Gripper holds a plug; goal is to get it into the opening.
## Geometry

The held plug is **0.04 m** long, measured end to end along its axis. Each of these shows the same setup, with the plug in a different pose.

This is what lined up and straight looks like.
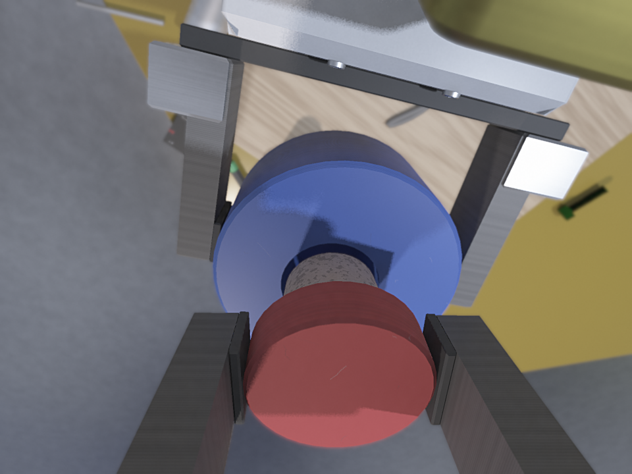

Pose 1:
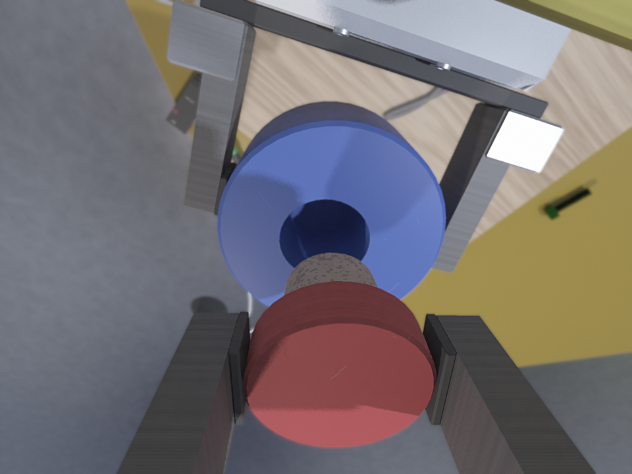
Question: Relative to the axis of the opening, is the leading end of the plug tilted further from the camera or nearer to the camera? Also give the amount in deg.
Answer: 0°
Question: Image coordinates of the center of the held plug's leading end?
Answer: [330, 290]
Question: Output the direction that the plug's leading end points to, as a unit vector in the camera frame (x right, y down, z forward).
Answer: [-0.01, -0.49, 0.87]
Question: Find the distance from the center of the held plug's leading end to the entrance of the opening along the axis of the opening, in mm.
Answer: 20 mm

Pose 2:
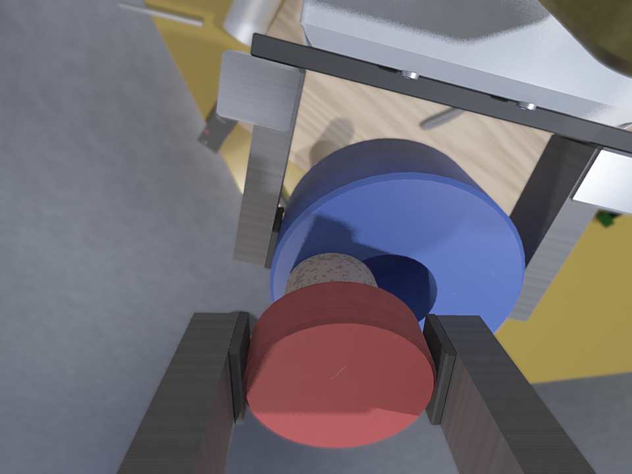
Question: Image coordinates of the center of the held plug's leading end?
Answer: [330, 290]
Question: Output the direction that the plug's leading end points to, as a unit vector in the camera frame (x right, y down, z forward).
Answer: [-0.01, -0.49, 0.87]
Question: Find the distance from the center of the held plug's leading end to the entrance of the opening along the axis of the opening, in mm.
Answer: 1 mm

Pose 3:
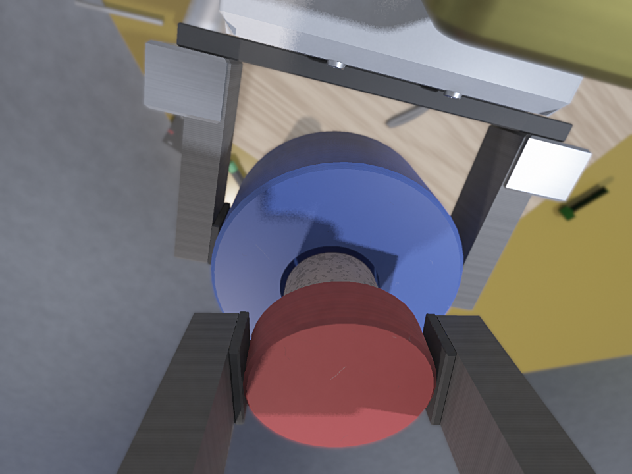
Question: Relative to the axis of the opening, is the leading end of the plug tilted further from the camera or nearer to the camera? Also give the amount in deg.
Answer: 0°
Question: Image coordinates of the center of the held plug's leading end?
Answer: [330, 290]
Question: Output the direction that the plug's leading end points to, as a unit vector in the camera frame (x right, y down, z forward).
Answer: [-0.01, -0.49, 0.87]
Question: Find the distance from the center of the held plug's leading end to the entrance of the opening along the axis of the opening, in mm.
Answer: 1 mm

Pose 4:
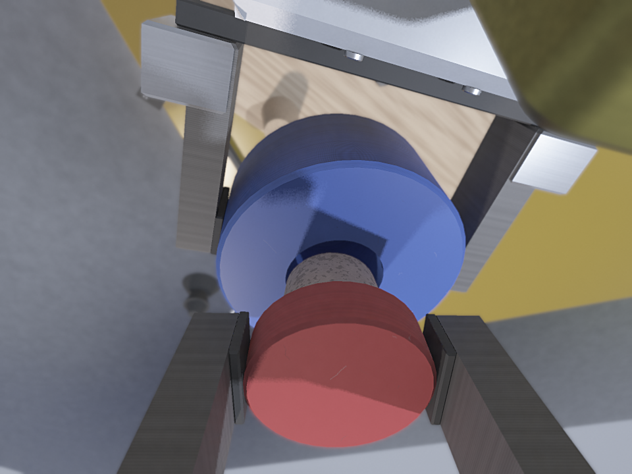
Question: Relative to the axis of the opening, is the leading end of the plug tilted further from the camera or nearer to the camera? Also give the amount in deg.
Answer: further, 9°
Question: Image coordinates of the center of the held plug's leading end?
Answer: [330, 290]
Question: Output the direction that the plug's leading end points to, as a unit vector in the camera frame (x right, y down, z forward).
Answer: [-0.01, -0.49, 0.87]
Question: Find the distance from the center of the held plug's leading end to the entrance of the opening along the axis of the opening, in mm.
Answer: 4 mm

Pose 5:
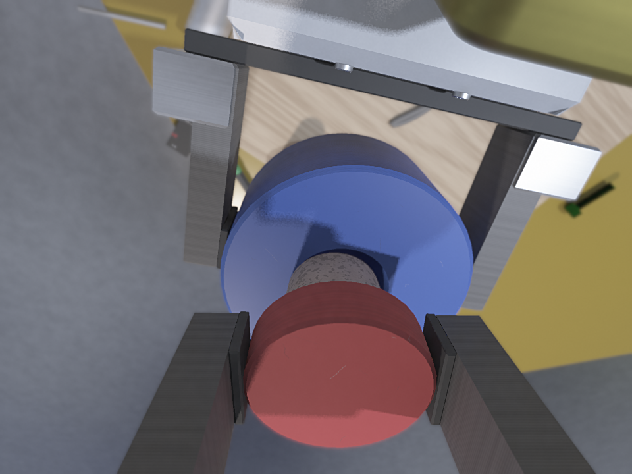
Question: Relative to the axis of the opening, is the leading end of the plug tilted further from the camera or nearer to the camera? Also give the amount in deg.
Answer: 0°
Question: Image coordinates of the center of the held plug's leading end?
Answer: [332, 291]
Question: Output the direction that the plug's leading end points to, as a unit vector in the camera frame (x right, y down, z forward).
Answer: [0.01, -0.49, 0.87]
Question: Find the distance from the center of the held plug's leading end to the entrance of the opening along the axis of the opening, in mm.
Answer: 1 mm
